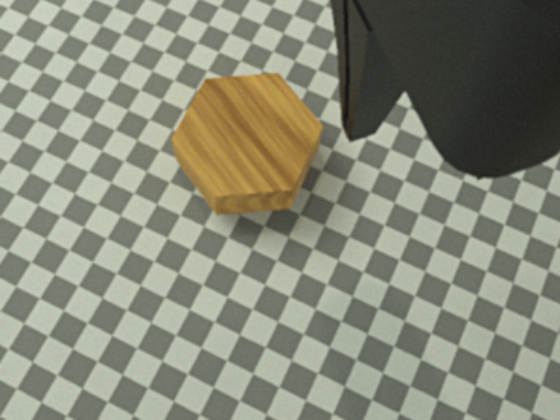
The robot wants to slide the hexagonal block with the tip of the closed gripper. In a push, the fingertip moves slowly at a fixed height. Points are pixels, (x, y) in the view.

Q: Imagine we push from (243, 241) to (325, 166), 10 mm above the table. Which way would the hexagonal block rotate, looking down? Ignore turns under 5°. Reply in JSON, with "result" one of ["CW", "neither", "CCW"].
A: {"result": "CCW"}
